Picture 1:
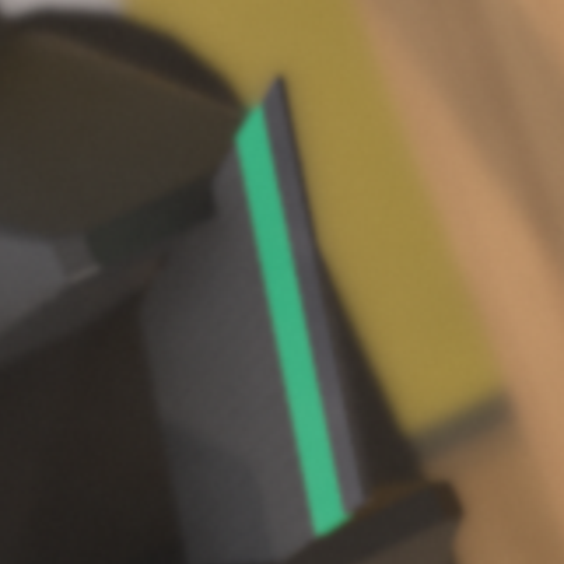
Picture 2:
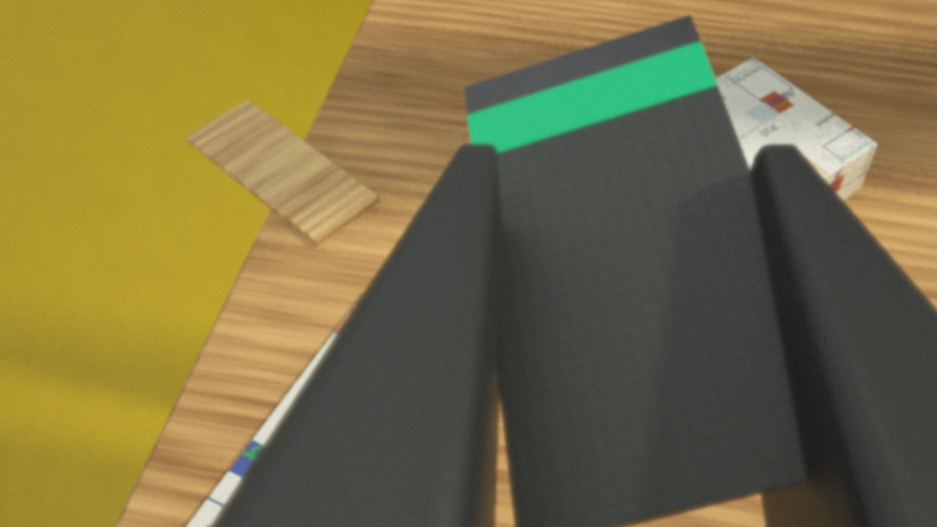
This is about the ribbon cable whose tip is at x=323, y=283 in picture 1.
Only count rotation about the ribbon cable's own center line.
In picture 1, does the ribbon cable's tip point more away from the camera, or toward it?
toward

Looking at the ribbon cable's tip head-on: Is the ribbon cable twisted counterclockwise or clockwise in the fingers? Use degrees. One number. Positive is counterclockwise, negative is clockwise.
-16

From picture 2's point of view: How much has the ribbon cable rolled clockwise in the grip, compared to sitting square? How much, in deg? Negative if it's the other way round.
-16

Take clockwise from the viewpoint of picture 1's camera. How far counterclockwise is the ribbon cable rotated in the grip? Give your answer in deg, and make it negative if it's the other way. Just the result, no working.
-16

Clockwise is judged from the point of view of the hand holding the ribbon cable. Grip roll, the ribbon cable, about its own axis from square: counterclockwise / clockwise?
counterclockwise
